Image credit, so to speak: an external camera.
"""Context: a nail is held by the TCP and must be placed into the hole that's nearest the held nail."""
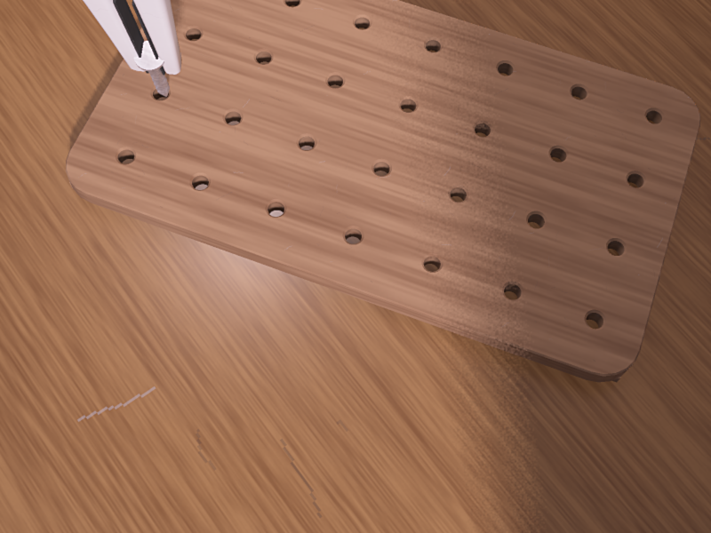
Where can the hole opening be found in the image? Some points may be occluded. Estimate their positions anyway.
(160, 92)
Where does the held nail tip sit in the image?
(166, 95)
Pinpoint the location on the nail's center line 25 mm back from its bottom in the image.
(150, 56)
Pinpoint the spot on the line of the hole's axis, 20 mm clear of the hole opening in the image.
(148, 48)
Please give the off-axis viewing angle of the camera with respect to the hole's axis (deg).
35°
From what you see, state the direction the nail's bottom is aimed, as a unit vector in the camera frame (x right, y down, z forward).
[-0.03, 0.22, 0.98]
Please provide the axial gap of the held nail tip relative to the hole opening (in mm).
1.4 mm
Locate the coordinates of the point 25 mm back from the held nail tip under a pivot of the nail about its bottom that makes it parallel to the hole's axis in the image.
(151, 38)
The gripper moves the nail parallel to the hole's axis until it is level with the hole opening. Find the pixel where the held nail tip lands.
(167, 98)
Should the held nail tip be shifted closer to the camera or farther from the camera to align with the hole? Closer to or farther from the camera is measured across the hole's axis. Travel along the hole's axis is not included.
Farther
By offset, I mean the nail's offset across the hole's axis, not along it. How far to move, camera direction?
2.4 mm away from the camera.
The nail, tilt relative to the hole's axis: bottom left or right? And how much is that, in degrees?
Right, 3°
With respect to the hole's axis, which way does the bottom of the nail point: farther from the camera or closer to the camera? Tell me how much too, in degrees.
Farther, 11°
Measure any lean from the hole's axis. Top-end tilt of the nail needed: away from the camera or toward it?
The top end needs tilting 11° away from the camera.
